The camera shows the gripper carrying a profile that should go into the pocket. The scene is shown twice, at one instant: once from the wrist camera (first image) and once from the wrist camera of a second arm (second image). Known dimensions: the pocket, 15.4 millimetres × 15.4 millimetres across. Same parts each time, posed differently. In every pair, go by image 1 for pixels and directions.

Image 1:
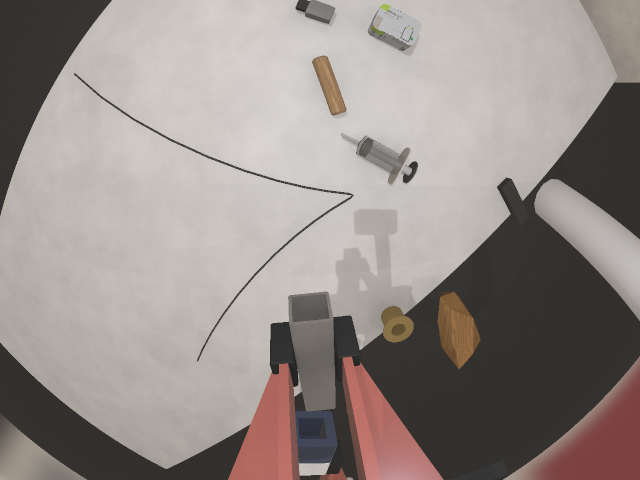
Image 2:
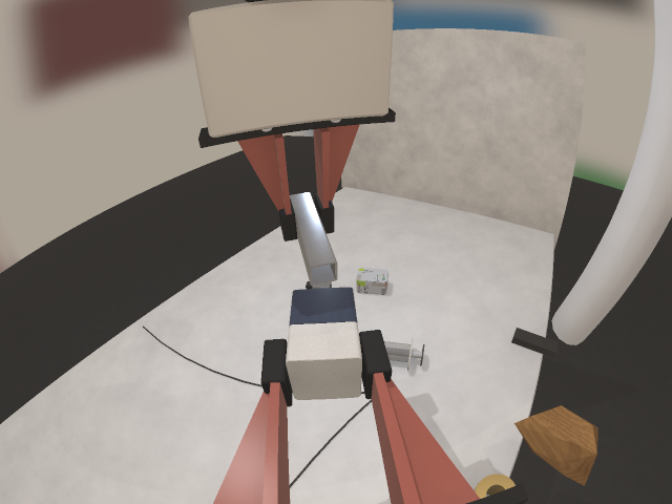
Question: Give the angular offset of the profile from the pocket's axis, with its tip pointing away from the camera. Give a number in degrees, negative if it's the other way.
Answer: 14.9
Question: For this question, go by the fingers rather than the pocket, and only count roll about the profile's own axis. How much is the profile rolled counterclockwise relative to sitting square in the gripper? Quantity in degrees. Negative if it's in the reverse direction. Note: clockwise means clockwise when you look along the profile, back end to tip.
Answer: 0.1
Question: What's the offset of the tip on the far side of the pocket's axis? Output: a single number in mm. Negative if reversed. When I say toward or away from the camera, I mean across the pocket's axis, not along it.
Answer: 0.1
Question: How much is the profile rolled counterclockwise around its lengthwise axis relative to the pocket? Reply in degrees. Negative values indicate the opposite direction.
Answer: 0.1
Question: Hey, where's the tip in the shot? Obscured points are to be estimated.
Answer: (319, 397)
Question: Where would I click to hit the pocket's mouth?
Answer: (312, 428)
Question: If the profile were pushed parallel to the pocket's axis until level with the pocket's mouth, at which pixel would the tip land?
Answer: (312, 428)
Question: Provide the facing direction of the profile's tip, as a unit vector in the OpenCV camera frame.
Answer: [0.06, 0.85, 0.53]

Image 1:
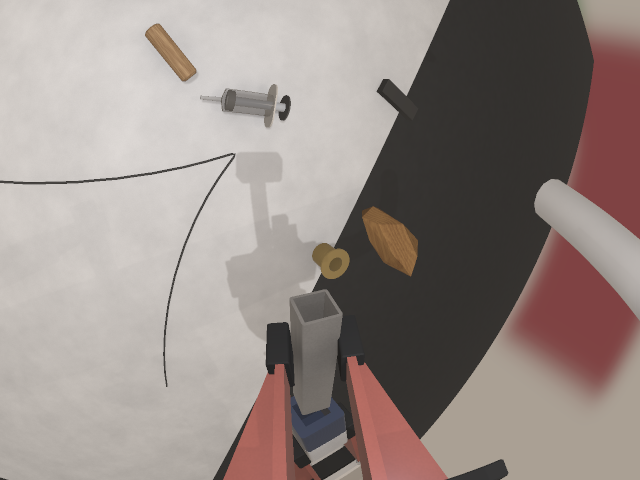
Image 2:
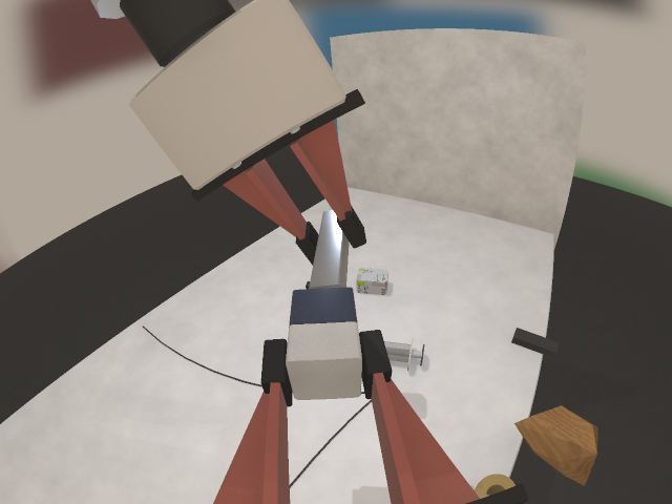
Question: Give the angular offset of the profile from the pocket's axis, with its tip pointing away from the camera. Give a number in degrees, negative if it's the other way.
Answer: 4.1
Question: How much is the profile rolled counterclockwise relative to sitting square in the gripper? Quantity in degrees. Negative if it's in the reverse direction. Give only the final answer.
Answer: 16.5
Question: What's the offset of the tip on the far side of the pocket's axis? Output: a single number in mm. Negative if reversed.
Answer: 0.4
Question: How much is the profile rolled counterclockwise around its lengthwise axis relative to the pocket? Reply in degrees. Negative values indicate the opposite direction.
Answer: -9.7
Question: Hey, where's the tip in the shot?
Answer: (311, 399)
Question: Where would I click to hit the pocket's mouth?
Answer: (311, 409)
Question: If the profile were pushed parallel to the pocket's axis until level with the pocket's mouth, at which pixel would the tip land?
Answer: (313, 408)
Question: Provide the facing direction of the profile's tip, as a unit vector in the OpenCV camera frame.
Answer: [-0.03, 0.86, 0.51]

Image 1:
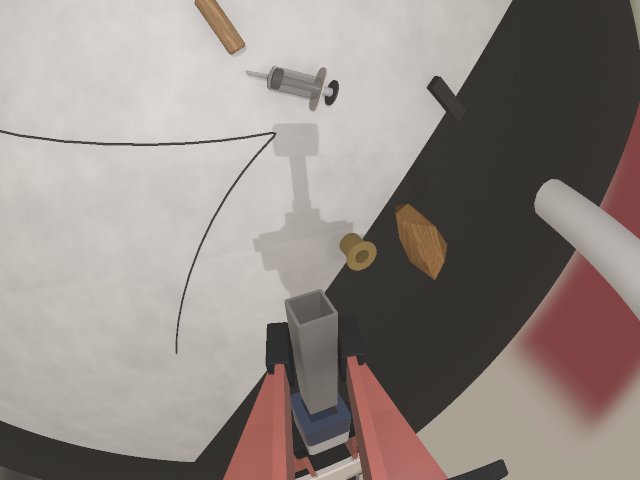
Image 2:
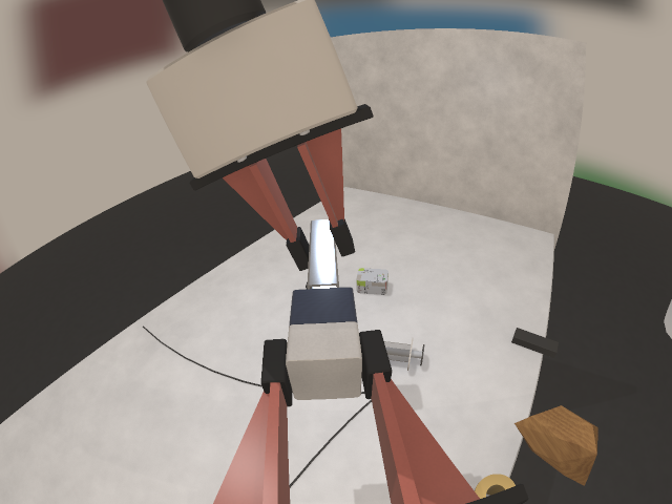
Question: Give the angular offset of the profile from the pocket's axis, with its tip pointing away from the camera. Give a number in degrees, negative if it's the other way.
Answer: -0.1
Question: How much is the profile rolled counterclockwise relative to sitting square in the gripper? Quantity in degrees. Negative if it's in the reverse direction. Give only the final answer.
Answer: 17.9
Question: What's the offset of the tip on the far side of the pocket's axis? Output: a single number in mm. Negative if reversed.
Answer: 0.0
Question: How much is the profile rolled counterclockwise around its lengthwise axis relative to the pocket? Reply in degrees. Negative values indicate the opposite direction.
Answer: 0.0
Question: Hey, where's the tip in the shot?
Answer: (318, 398)
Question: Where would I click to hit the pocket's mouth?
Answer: (319, 406)
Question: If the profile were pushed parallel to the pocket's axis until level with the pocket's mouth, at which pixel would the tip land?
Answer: (319, 406)
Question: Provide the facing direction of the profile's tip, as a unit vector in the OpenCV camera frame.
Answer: [0.05, 0.85, 0.52]

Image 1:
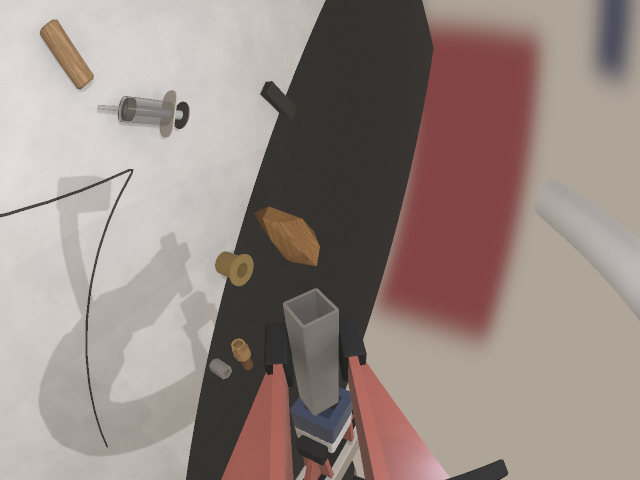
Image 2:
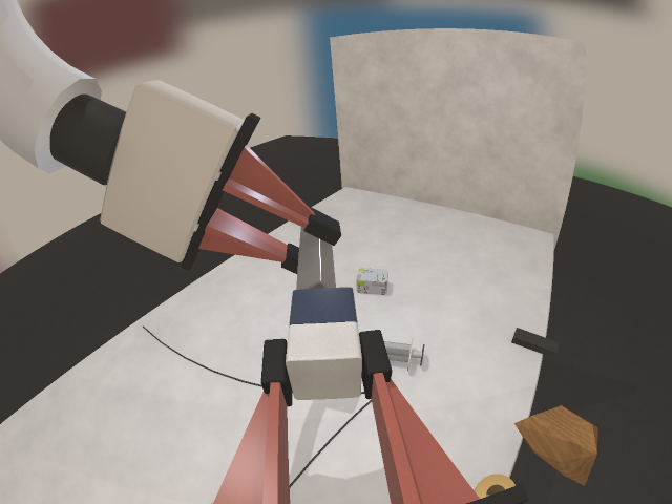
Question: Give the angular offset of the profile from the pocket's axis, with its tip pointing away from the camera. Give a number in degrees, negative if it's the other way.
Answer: 0.8
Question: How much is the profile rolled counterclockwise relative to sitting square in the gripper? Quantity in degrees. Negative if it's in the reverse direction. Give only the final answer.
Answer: 27.4
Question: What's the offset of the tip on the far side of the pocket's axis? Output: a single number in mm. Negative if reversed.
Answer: -2.9
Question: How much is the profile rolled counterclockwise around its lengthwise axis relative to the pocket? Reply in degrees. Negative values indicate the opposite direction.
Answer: -28.4
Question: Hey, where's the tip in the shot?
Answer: (318, 398)
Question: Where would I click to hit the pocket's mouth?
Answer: (322, 402)
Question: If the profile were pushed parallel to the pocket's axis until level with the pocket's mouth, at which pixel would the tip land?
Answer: (319, 407)
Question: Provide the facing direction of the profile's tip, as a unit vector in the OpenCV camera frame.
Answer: [0.05, 0.85, 0.52]

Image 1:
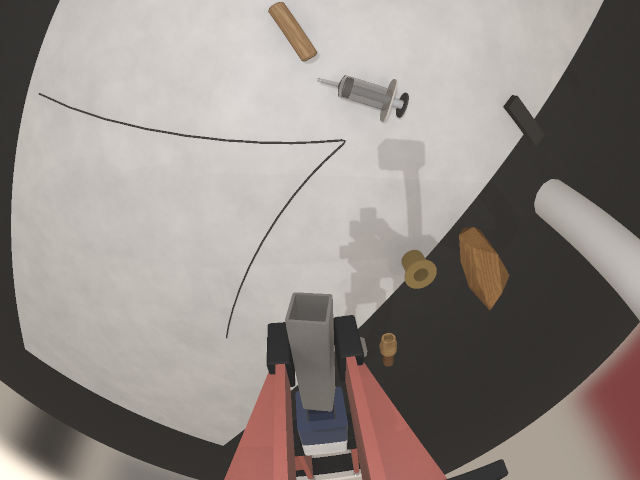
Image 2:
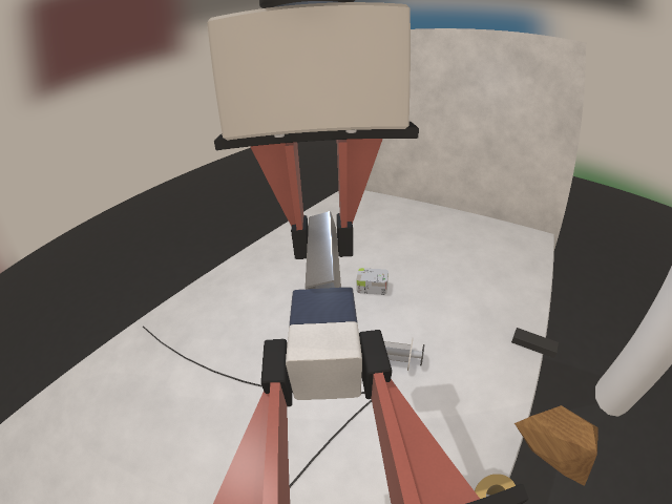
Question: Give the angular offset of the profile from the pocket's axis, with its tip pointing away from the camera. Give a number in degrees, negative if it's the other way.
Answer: 3.3
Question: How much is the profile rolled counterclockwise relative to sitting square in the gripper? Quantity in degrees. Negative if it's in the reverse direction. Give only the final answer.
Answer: -13.1
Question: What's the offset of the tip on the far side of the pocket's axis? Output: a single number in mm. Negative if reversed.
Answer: 0.0
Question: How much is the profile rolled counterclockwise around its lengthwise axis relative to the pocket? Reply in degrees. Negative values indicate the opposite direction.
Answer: -13.1
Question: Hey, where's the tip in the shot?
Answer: (319, 397)
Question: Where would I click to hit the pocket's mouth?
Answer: (320, 408)
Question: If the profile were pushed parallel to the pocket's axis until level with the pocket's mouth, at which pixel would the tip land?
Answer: (320, 408)
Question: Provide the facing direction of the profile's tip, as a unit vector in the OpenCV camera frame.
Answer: [0.06, 0.85, 0.53]
